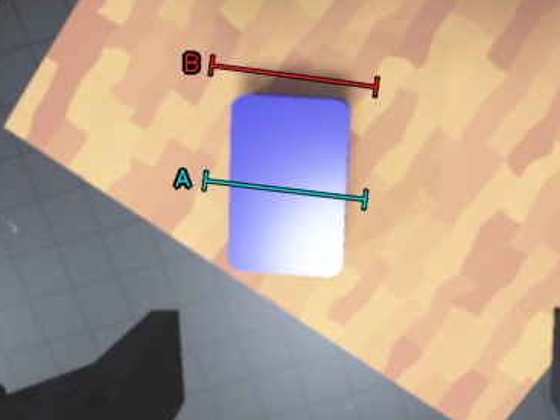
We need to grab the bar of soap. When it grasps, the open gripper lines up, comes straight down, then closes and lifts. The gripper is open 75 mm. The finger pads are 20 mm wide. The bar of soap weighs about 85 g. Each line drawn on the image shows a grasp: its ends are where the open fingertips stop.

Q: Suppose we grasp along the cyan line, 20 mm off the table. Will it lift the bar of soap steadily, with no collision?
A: Yes
